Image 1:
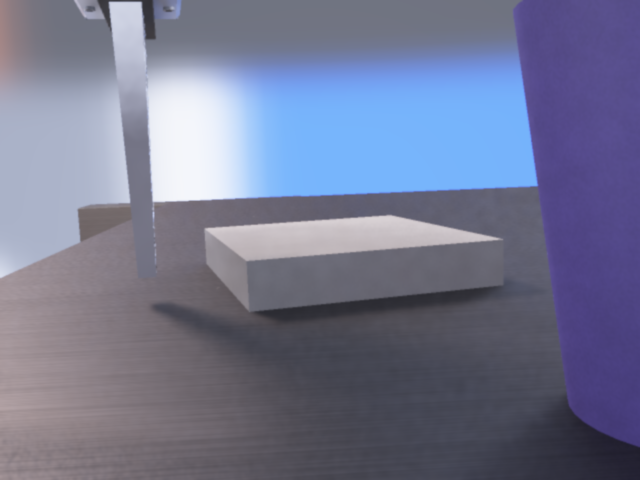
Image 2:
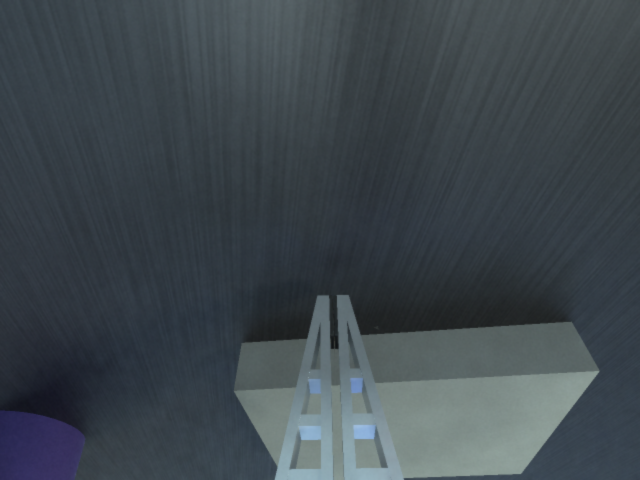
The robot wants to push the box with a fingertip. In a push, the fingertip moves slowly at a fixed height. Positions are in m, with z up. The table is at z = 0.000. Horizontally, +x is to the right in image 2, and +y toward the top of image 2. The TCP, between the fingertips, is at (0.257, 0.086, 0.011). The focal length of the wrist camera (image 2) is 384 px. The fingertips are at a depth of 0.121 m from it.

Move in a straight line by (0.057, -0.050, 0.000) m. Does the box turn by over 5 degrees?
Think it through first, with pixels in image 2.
The push goes from (333, 302) to (471, 380).
In image 2, it goes mostly right.
The center of mass is at (401, 417).
The push's line passes above the center of mass.
Pushing right, above the center of mass, turns it clockwise.
Answer: Yes

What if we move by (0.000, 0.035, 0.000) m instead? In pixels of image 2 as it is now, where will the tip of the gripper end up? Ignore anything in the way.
(336, 215)

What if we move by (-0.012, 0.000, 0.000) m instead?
(296, 302)

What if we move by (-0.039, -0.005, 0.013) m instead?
(204, 347)

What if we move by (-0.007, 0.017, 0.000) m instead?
(311, 265)

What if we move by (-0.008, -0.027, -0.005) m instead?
(310, 336)
